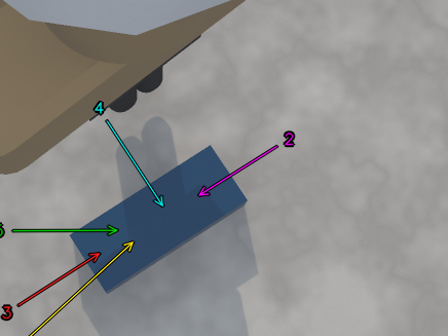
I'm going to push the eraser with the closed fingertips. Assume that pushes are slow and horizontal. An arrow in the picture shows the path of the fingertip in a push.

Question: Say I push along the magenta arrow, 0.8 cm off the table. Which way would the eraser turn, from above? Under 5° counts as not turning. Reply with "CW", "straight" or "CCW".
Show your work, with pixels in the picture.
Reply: The push goes from (276, 146) to (199, 195).
In the picture, it goes mostly left.
The center of mass is at (158, 220).
The push's line passes through the center of mass.
Pushing left, through the center of mass, slides it with almost no turn.
Answer: straight
